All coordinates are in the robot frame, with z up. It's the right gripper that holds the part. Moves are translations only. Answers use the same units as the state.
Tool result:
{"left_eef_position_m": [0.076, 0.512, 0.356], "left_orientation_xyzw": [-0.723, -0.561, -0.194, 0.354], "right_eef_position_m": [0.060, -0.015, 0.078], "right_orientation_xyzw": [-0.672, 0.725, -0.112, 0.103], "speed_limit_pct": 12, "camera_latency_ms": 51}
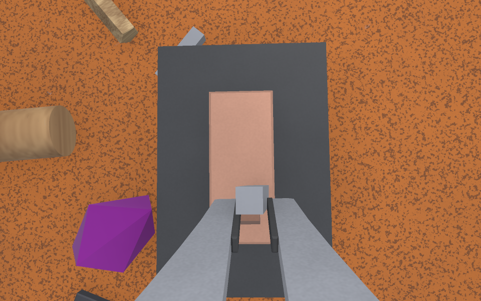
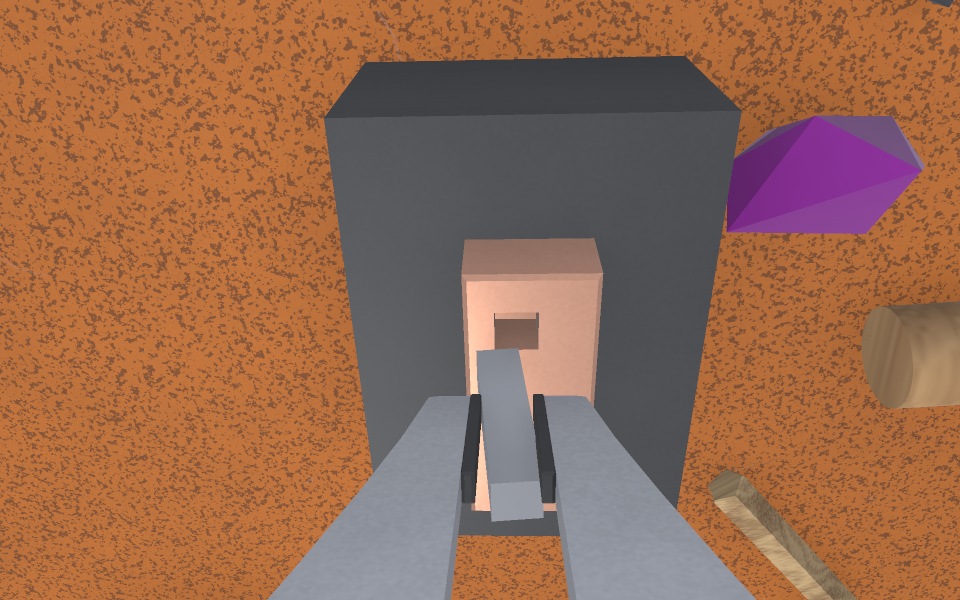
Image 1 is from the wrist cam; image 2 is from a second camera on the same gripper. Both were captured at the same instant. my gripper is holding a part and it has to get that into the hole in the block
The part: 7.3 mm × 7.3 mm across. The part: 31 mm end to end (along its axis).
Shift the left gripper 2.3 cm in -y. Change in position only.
[0.000, -0.023, 0.000]
